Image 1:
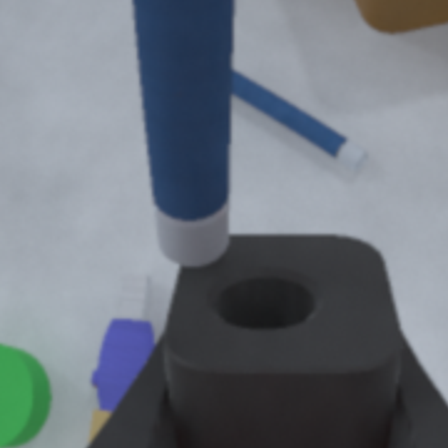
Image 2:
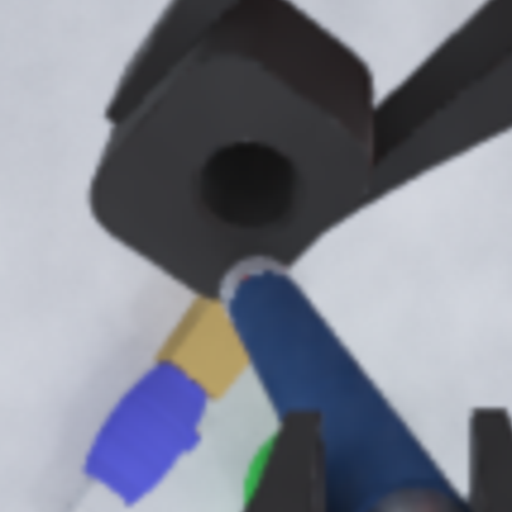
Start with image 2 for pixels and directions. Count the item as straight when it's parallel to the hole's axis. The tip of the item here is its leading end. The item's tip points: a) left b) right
a
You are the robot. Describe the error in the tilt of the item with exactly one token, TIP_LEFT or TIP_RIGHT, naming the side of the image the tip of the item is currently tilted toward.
TIP_LEFT
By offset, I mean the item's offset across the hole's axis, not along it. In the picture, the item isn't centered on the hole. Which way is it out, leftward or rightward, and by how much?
Rightward, 2.7 mm
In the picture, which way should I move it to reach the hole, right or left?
left
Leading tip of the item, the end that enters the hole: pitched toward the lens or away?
Away
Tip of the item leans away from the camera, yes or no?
Yes
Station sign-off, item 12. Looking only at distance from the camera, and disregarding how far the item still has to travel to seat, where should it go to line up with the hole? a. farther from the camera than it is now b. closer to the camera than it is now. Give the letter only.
b
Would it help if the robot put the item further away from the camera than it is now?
No
